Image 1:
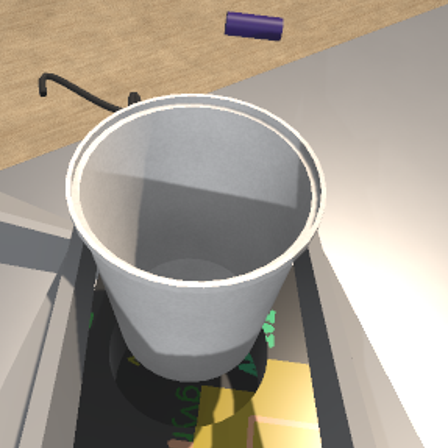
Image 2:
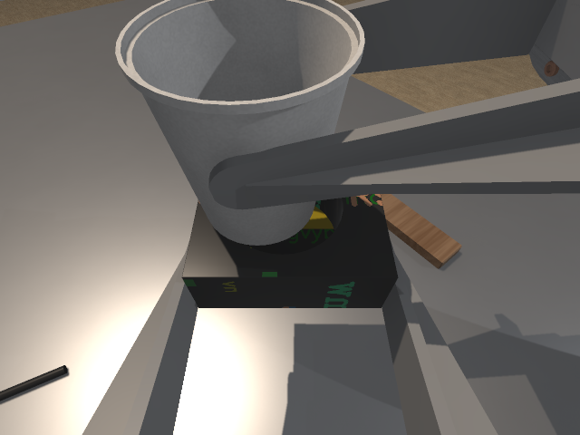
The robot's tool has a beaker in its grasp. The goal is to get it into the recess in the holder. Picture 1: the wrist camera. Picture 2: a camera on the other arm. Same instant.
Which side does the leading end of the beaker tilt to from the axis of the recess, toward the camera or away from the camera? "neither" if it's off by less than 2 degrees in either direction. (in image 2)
neither
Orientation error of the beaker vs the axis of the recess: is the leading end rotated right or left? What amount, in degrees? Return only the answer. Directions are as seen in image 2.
0 degrees
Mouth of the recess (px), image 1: [188, 346]
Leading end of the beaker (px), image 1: [190, 314]
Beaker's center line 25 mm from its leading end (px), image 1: [192, 263]
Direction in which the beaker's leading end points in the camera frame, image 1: [-0.04, 0.67, 0.74]
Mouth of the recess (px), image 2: [283, 202]
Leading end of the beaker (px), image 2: [260, 199]
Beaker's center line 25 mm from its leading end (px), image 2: [254, 144]
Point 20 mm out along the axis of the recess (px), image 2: [282, 162]
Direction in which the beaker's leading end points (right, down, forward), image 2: [0.00, 0.60, 0.80]
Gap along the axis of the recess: 3.0 mm
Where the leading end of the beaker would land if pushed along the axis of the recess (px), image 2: [261, 204]
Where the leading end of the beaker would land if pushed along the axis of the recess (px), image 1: [189, 320]
